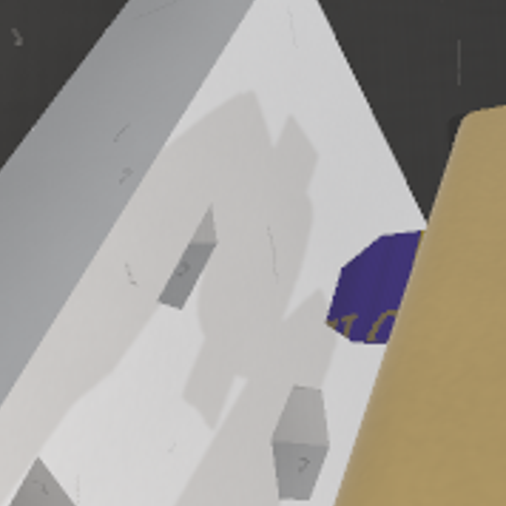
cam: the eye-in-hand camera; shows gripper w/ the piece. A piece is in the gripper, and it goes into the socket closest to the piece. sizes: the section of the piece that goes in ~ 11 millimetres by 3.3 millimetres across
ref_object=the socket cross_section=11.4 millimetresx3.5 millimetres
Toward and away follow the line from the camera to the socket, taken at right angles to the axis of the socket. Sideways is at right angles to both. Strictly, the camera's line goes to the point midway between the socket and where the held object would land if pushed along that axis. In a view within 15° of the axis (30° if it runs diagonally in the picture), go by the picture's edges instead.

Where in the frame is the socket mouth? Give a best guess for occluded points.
(192, 263)

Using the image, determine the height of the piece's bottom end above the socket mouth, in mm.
11.6

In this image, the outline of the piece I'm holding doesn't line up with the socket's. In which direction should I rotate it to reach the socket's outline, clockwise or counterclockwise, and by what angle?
Clockwise, 6°.

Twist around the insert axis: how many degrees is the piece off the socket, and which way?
6°, counterclockwise

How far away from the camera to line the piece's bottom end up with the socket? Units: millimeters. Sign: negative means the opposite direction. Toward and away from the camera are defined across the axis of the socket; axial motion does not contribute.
-8.5

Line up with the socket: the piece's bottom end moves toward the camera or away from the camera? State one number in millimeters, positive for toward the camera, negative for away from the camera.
8.5

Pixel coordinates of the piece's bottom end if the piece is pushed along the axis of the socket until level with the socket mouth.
(240, 298)

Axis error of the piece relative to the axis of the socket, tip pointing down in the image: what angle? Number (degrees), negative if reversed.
5

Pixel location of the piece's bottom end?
(337, 300)

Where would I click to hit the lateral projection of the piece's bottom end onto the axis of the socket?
(293, 263)

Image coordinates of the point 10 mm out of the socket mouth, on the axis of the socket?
(278, 263)

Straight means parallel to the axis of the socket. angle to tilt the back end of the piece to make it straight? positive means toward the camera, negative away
-3°

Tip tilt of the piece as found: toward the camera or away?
As found, the tip is tilted 3° away from the camera.
